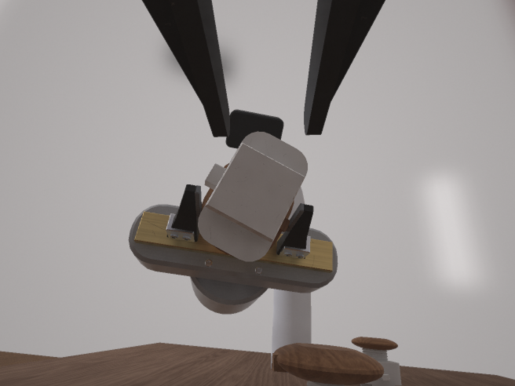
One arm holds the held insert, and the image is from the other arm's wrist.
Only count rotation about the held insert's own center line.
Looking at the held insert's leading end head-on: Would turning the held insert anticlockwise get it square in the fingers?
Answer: yes
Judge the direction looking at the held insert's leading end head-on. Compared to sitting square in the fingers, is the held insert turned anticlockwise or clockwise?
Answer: clockwise
